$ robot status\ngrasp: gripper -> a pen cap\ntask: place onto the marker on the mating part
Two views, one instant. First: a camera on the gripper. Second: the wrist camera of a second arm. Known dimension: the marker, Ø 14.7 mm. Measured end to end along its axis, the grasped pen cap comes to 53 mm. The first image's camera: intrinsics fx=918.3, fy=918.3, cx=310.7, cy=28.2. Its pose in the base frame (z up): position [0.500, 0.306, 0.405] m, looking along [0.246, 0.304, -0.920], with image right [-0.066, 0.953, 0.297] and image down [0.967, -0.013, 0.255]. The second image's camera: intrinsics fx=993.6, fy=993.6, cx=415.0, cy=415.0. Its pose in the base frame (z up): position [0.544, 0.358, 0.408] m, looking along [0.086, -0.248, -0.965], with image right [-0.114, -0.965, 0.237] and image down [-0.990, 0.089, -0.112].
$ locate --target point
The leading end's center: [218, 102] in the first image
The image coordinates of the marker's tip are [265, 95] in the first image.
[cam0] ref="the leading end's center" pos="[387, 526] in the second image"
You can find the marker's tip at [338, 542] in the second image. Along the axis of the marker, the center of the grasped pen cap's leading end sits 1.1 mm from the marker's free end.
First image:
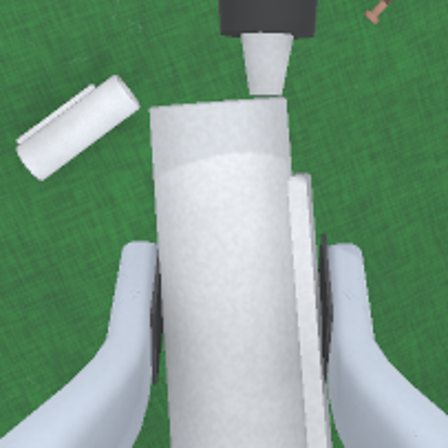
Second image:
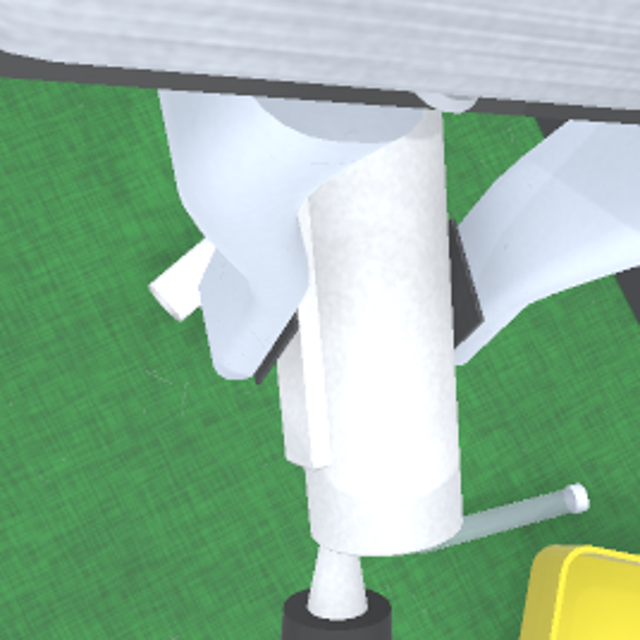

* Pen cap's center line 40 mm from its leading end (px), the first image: [239, 400]
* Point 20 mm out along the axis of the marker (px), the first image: [261, 242]
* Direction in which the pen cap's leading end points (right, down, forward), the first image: [-0.08, -0.99, 0.08]
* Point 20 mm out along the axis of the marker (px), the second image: [341, 379]
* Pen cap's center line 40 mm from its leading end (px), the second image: [363, 195]
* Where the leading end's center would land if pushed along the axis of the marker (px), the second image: [386, 535]
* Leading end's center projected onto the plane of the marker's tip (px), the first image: [218, 94]
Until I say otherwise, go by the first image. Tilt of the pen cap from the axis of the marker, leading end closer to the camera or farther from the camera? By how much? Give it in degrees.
Closer, 1 degree
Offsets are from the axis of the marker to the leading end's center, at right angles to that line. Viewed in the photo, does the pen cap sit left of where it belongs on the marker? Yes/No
Yes
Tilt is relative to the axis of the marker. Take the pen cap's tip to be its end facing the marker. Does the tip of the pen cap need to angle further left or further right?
Further right
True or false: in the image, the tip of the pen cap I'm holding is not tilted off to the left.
False
